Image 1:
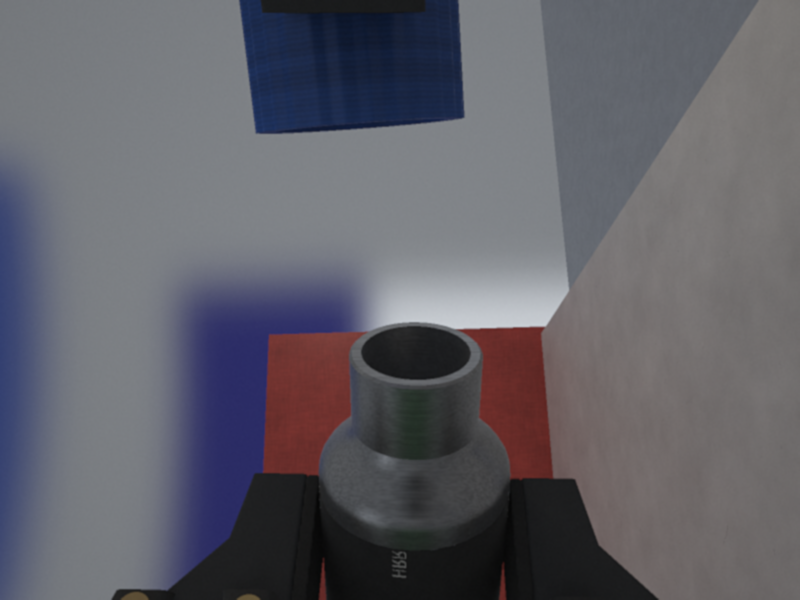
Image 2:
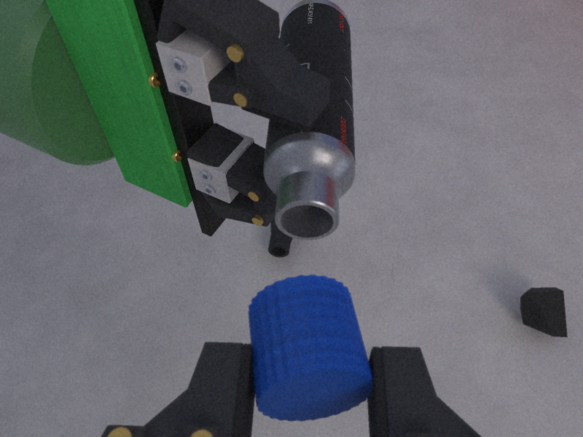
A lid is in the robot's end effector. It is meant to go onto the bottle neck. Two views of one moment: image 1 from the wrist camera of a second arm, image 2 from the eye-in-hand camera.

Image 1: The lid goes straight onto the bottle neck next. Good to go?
Not yet. Tilt the lid's back end 4° to the right and 11° nearer to the camera, pivoting on its leading end. Move the lid 7.0 mm to the right. Then slide it straight on.
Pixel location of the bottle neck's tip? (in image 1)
(415, 350)
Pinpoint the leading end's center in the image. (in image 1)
(360, 126)
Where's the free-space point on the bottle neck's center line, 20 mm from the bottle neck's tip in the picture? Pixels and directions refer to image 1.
(417, 213)
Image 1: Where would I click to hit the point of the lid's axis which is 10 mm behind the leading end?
(353, 37)
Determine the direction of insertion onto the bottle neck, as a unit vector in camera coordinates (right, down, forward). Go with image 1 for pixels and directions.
[-0.01, 0.91, 0.42]
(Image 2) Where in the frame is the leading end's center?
(300, 306)
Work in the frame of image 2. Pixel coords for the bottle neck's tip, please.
(306, 222)
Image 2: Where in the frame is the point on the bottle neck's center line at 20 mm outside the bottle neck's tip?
(304, 281)
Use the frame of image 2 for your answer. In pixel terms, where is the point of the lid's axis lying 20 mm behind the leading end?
(314, 386)
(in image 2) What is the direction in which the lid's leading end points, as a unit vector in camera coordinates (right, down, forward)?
[-0.14, -0.72, 0.68]
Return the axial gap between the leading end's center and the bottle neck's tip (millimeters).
30.9 mm
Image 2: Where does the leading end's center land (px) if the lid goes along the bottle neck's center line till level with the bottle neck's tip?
(305, 206)
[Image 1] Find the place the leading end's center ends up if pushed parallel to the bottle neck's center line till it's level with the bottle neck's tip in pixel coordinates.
(366, 351)
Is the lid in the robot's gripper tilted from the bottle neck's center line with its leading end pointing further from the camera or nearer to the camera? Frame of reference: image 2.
further
